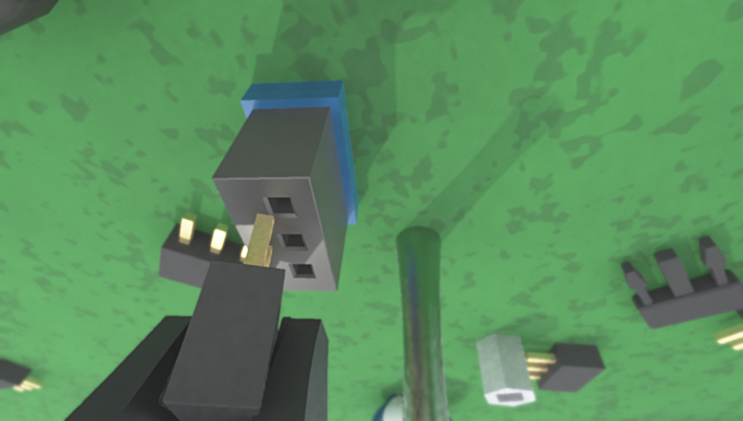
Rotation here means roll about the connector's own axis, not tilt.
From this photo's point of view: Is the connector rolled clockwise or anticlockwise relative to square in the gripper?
clockwise
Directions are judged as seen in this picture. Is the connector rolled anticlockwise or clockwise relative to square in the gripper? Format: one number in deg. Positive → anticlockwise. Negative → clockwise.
-18
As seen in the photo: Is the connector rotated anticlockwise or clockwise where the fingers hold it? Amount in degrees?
clockwise, 18 deg
